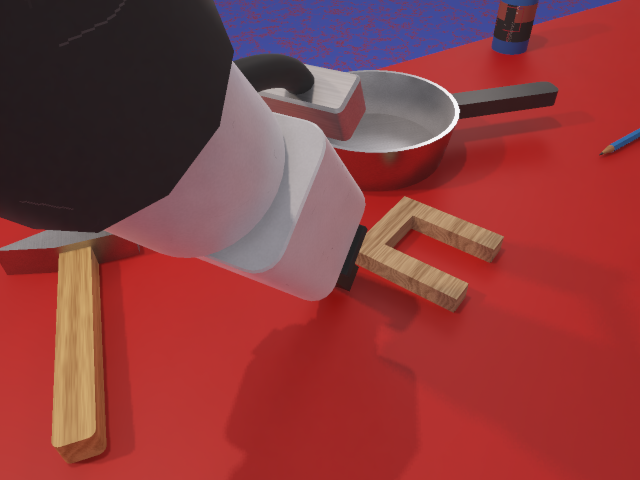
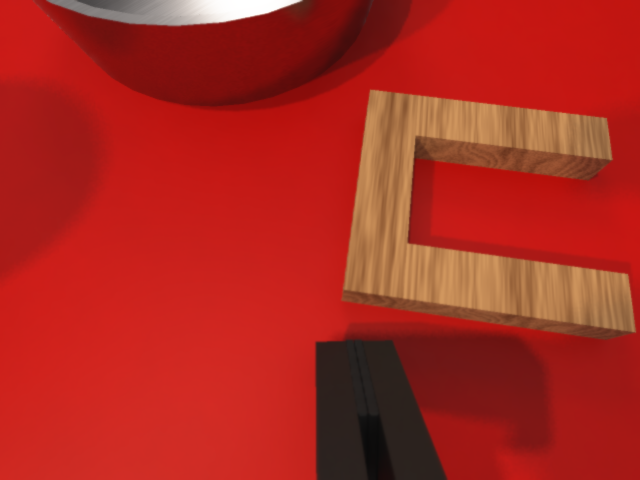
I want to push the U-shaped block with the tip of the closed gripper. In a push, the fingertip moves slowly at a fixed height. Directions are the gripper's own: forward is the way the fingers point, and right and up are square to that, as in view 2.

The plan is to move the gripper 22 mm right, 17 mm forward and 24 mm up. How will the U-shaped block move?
It slides along with almost no turn.

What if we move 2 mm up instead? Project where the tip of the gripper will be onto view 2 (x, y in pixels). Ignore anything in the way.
[353, 360]

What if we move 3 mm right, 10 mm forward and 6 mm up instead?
[361, 332]

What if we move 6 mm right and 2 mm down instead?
[373, 373]

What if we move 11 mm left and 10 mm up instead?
[311, 334]
